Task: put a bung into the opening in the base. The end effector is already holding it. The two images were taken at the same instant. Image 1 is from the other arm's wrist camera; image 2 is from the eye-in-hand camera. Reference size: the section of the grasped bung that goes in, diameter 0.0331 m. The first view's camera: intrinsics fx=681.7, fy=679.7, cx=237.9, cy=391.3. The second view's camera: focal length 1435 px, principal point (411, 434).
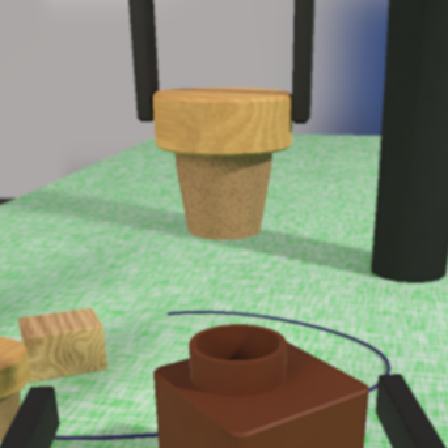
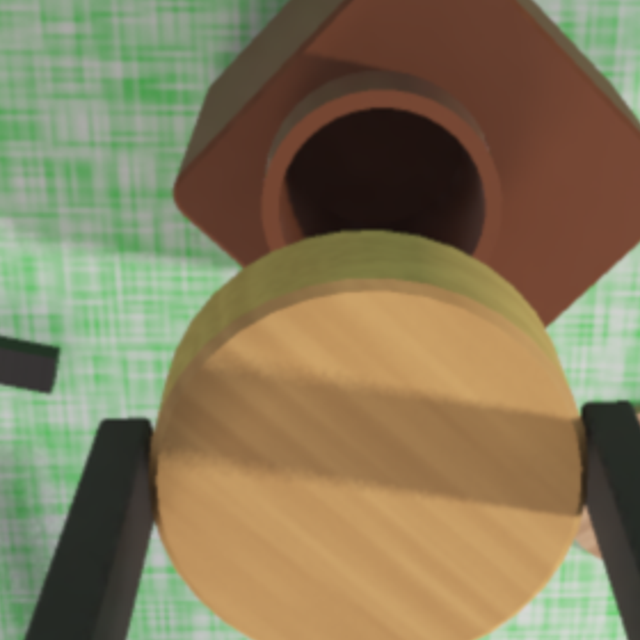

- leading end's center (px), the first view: (224, 229)
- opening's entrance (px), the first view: (237, 342)
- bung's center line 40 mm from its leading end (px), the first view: (223, 111)
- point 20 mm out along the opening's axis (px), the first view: (237, 294)
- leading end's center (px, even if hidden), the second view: (359, 326)
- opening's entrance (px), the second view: (382, 210)
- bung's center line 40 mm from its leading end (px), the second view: (369, 464)
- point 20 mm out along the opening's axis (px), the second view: (386, 251)
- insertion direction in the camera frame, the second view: [-0.05, -0.44, 0.90]
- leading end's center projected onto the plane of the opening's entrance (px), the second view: (355, 221)
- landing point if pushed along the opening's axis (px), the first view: (226, 343)
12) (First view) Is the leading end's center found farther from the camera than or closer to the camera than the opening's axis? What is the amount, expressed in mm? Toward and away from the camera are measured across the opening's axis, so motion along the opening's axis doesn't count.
closer, 0.8 mm
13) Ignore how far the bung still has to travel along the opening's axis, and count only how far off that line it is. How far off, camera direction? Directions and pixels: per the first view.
0.8 mm too close to the camera.
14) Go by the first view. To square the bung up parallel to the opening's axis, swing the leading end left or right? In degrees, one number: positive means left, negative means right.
-1
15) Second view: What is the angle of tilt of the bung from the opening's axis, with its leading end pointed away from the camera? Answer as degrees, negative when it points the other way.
0
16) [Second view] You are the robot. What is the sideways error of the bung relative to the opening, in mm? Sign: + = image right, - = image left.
-4.4 mm
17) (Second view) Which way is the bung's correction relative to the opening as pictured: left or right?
Right
